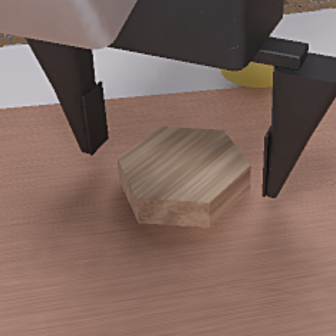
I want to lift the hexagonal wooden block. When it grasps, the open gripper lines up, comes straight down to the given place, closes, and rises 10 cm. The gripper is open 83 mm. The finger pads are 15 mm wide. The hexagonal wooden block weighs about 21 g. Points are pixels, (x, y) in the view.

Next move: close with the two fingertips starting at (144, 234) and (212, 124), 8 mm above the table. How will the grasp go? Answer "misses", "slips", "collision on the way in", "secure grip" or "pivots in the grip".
secure grip
